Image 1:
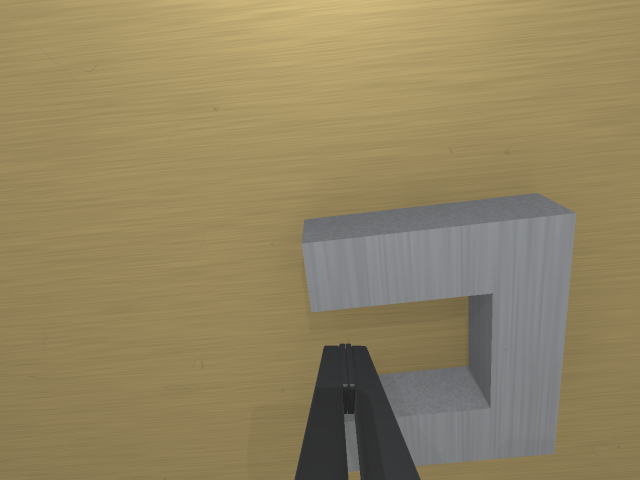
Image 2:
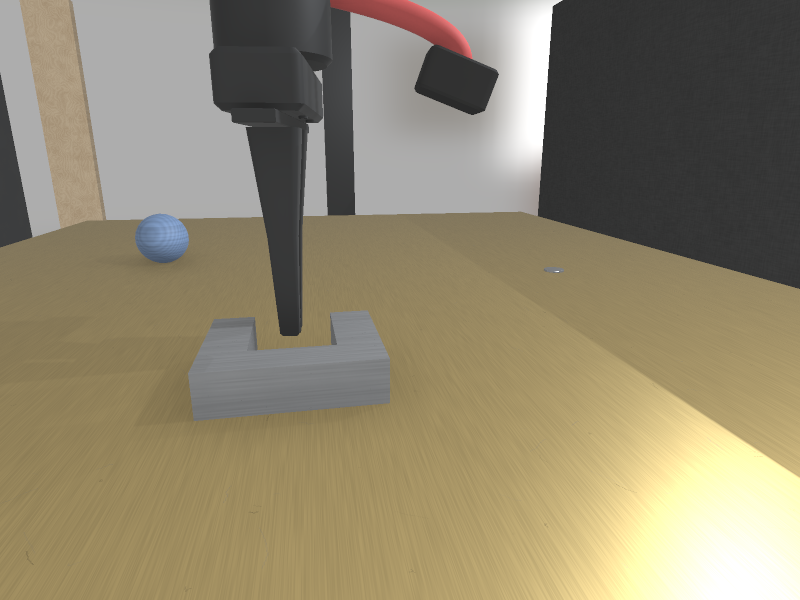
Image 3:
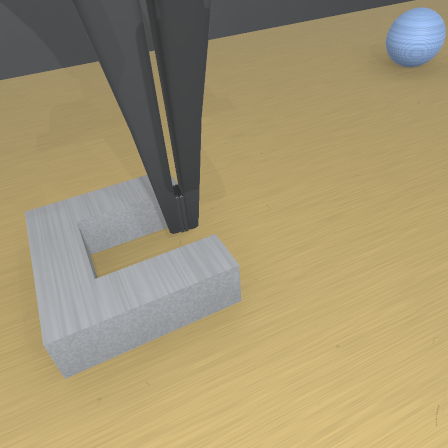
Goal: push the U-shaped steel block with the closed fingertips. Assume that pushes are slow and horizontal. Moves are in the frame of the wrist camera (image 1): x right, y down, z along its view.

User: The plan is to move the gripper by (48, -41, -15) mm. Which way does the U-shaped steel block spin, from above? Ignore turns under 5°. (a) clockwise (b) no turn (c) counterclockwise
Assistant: a

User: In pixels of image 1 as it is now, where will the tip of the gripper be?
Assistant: (490, 245)

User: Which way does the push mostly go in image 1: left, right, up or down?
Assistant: right
